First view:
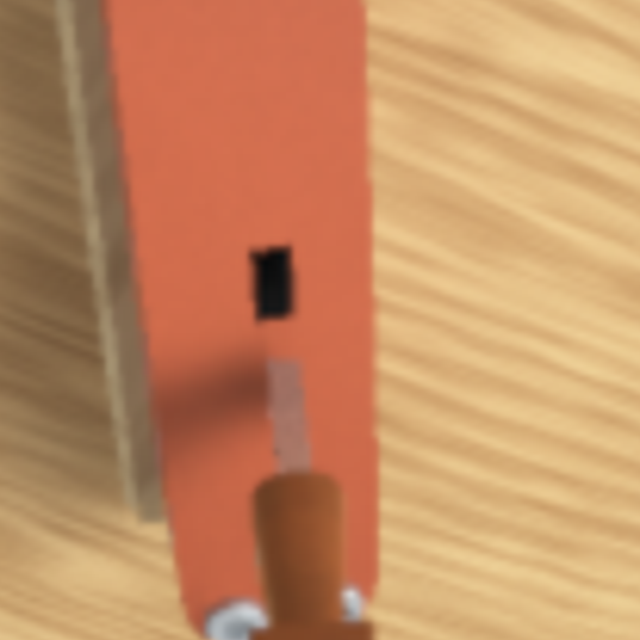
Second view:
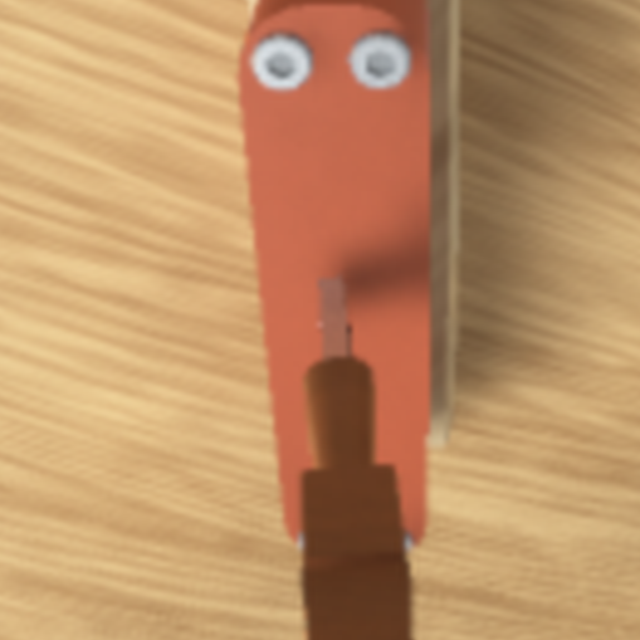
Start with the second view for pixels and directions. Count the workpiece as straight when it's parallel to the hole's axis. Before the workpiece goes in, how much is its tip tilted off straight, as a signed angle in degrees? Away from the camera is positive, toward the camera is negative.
+3.3°
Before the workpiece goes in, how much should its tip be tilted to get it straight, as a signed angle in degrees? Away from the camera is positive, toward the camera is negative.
-3.3°
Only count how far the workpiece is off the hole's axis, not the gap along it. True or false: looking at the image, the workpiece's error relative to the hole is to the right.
False
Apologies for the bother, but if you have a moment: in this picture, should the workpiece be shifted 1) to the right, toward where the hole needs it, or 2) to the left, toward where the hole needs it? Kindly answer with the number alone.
1
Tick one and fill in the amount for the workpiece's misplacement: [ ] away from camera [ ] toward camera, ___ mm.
Toward camera, 8.9 mm
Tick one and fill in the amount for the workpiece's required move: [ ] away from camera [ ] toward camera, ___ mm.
Away from camera, 8.9 mm
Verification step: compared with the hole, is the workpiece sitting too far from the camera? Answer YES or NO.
NO
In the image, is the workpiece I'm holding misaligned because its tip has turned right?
No
